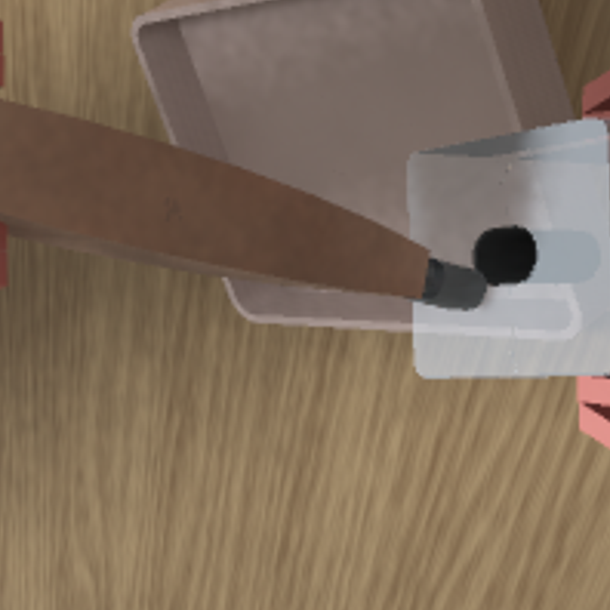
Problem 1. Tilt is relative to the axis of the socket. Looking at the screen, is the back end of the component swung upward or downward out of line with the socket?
upward
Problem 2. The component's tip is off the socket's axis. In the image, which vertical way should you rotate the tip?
Up
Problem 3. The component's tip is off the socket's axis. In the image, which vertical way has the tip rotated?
Down
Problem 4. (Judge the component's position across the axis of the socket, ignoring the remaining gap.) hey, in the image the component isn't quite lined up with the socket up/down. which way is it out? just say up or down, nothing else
down
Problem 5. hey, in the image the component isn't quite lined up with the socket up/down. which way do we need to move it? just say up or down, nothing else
up
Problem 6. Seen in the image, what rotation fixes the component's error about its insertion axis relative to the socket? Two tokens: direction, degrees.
anticlockwise 6.2
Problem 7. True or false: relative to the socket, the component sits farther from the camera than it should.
True
